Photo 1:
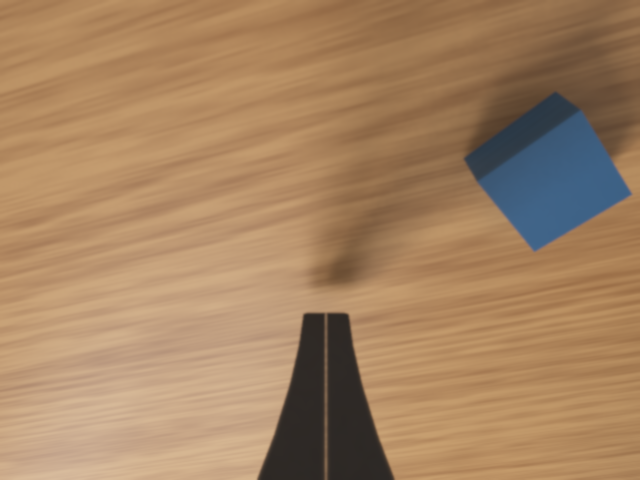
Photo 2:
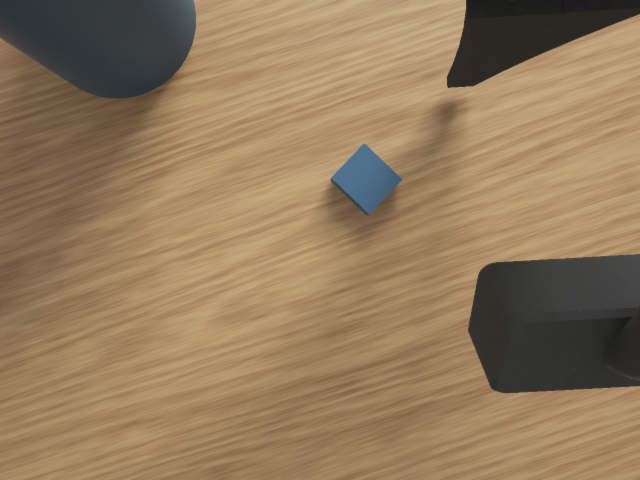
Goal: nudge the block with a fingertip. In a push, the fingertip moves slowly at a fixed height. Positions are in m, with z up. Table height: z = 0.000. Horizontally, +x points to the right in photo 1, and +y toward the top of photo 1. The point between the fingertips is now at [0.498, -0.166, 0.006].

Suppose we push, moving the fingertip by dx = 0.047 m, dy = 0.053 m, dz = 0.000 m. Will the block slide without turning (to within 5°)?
No.

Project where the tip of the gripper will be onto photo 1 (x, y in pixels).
[533, 152]

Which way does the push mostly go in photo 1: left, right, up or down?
right

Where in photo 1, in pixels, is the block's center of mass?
[544, 175]
